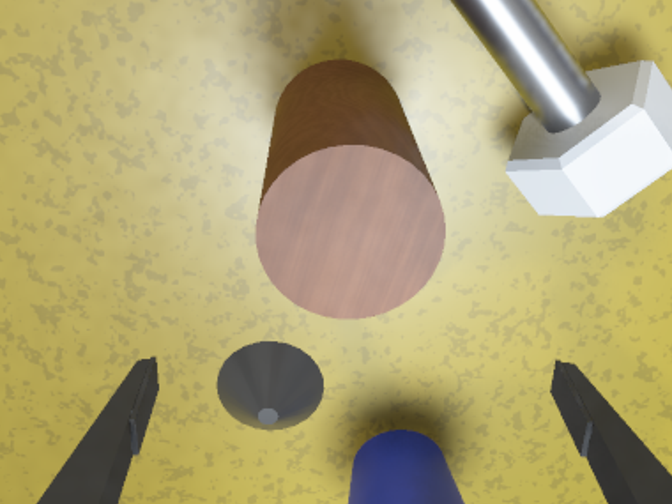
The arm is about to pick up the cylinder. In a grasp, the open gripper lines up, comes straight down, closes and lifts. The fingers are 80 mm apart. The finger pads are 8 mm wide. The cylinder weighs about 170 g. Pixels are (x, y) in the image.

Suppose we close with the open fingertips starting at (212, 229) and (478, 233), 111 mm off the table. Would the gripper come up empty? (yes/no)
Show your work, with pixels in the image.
Way in: clear.
The fingers overlap it by 7 mm from their tips.
Width at the pads: 54 mm
Once gripped, the pads press on it head-on.
Weight: about 170 g
Center of mass: (343, 169), 2 mm horizontally from the middle of where it's gripped
The pads can hold that.
Answer: no
